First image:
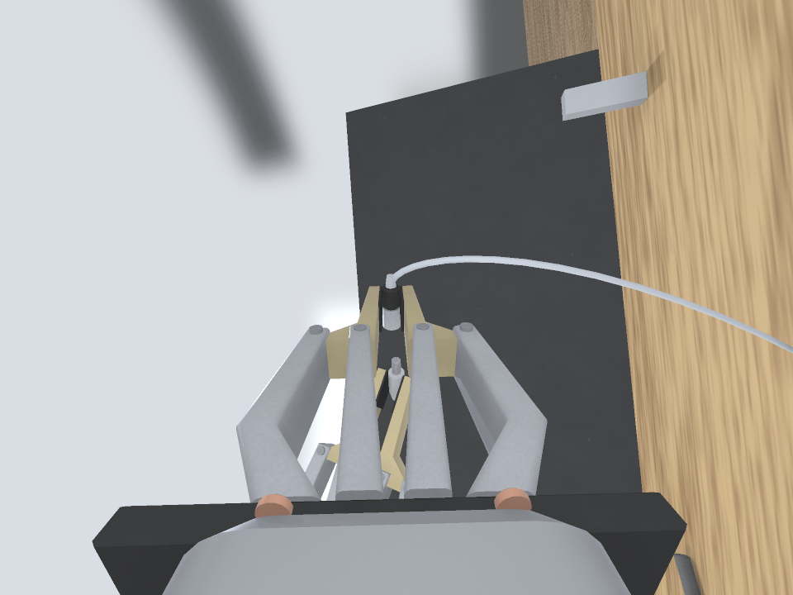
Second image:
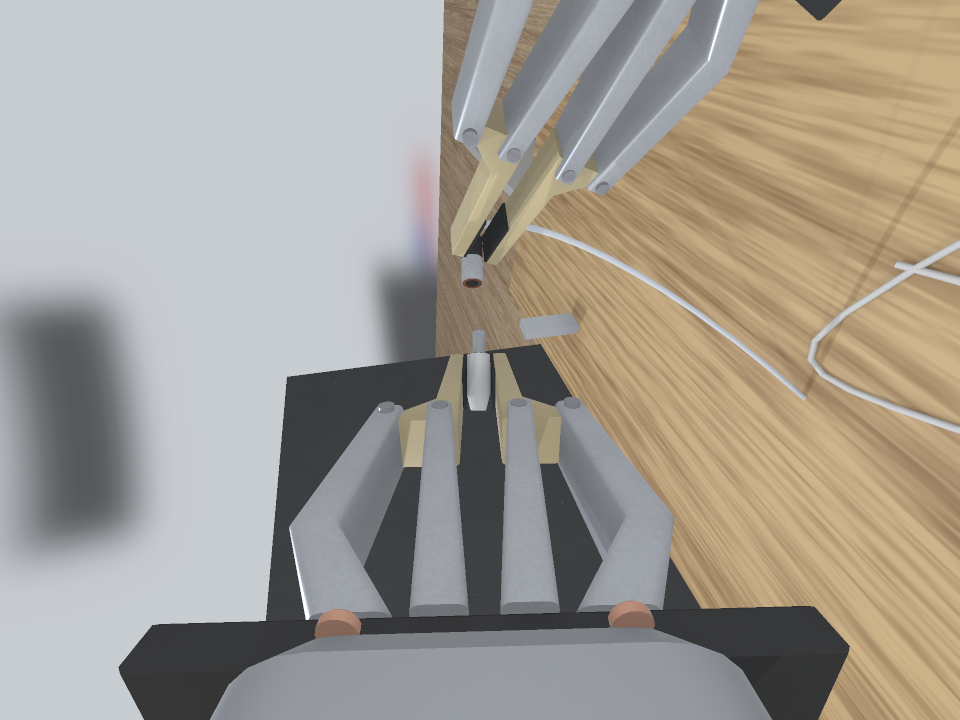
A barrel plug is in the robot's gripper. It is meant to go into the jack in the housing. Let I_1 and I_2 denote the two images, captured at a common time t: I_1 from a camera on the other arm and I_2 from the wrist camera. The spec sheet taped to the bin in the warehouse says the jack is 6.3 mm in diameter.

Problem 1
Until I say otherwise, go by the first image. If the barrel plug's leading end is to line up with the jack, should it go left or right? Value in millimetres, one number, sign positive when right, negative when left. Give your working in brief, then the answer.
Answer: Tip at (396, 359), jack at (391, 325)
Gap along the axis ≈ 22.7 mm
Pushed straight in, it lands at (395, 326)
Its miss has a component of 3.5 px right
Scale that way ≈ 1.83 px/mm
Offset = 3.5 / 1.83 = 1.9 mm
So: -1.9
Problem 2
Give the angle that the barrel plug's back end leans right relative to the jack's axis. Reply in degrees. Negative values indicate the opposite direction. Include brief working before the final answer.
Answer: Tip at (396, 359)
20 mm back along its center line: (396, 382)
If it were straight, that would be at (396, 384)
The difference has a component of 0.1 px right
At about 1.63 px/mm, that's 0.1 / 1.63 = 0.1 mm
Its back end leans asin(0.1 / 20) = 0° that way
So: 0
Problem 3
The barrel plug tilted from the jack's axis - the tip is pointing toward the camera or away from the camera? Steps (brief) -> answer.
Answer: Tip at (396, 359)
20 mm back along its center line: (396, 382)
If it were straight, that would be at (396, 384)
The difference has a component of 2.2 px away from the camera
At about 1.19 px/mm, that's 2.2 / 1.19 = 1.8 mm
Its back end leans asin(1.8 / 20) = 5° that way, so its tip points toward the camera
So: Toward
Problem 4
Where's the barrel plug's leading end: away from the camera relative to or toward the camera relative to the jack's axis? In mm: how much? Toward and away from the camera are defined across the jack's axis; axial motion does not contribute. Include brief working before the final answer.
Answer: The first image: tip at (396, 359), jack at (391, 325)
The second image: tip at (479, 330), jack at (472, 283)
Let g be the gap along the axis, d the offset away from the first image's camera, and s the offset to the right in the first image
s ≈ 1.9 mm
In the first image it looks 19.7 mm out along the axis: 0.83 g - 0.56 d = 19.7
In the second image it looks 19.5 mm out along the axis: 0.88 g + 0.44 d + 0.2 s = 19.5
Solving: g = 22.6 mm, d = -1.7 mm
So: Toward, 1.7 mm
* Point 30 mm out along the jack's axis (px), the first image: (392, 367)
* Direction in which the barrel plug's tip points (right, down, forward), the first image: [-0.02, -0.82, -0.57]
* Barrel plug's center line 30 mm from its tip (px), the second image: (478, 400)
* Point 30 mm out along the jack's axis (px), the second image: (473, 347)
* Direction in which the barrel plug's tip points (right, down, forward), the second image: [0.01, -0.98, 0.21]
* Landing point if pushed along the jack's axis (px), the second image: (477, 282)
